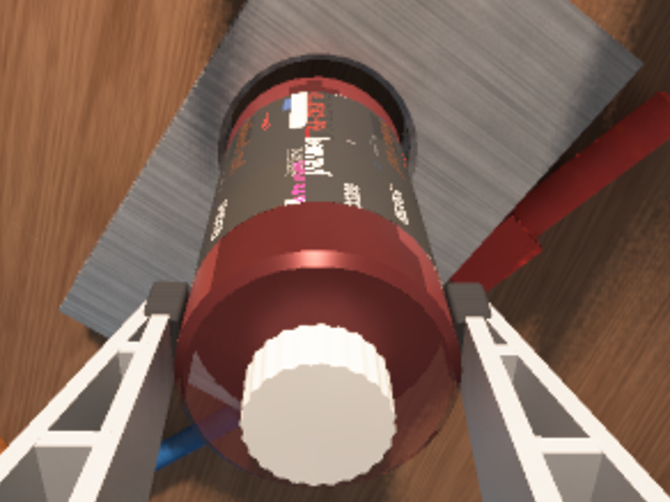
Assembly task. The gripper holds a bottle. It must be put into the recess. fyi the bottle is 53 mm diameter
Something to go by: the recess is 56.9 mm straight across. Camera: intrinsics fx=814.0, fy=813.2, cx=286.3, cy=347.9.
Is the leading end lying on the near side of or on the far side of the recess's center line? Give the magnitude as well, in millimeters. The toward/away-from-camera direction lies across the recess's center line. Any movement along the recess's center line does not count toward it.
far side, 1 mm
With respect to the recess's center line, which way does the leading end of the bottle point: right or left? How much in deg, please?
0°
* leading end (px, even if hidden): (313, 164)
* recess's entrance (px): (317, 156)
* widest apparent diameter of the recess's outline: 186 px
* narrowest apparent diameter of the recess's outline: 179 px
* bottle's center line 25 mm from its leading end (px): (314, 196)
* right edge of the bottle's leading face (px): (394, 163)
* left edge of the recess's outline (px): (224, 157)
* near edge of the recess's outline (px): (317, 61)
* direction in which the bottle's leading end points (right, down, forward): [0.02, -0.54, 0.84]
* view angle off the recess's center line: 19°
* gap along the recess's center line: 4 mm
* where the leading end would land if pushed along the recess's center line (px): (313, 160)
